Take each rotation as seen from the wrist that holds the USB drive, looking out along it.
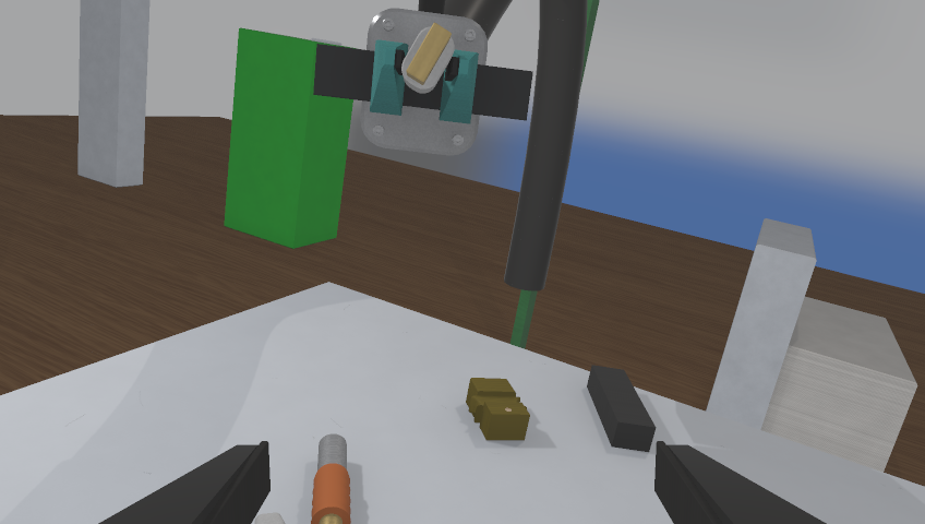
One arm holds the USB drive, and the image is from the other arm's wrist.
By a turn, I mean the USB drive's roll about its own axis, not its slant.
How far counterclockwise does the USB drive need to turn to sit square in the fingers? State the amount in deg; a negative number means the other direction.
-25
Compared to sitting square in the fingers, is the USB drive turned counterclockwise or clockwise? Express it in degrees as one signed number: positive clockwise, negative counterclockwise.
-25
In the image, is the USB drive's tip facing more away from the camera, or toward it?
toward
